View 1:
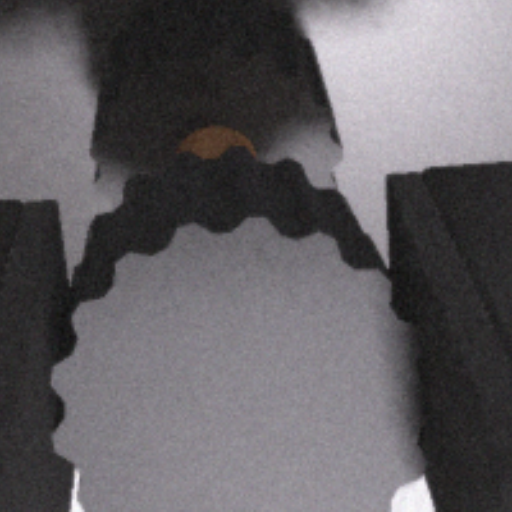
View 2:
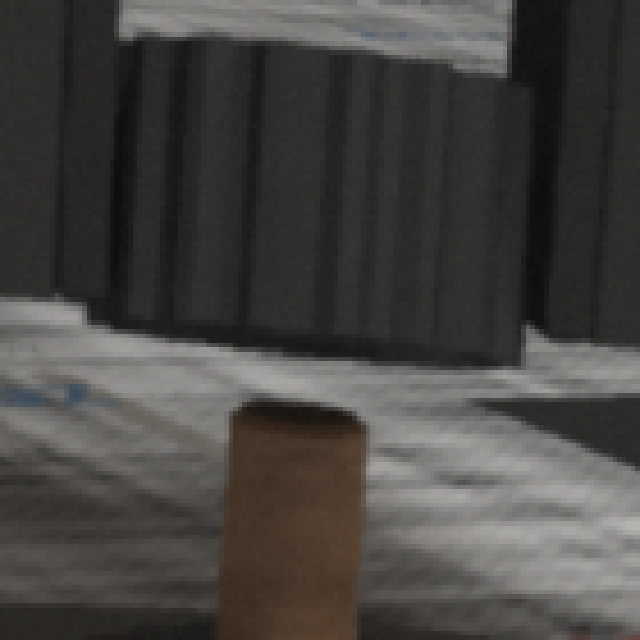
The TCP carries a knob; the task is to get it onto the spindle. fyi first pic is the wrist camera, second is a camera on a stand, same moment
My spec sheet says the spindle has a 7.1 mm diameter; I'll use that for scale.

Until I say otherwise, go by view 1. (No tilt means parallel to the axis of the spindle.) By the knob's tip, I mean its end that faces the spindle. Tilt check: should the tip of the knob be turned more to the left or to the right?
right
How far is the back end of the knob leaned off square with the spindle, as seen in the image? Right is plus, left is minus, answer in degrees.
2°
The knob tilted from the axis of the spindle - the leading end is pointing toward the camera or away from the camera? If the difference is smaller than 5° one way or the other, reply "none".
Away
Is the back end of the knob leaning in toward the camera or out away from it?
toward
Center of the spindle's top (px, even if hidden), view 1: (223, 266)
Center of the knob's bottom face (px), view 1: (226, 298)
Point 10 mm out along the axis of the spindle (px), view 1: (230, 365)
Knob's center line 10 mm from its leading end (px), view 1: (237, 371)
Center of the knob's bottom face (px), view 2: (305, 345)
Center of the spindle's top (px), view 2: (299, 412)
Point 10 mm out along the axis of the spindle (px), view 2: (311, 219)
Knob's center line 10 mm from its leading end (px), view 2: (318, 149)
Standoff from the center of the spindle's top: 3.5 mm
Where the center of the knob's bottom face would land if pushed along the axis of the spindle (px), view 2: (301, 412)
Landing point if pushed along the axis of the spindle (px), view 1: (224, 266)
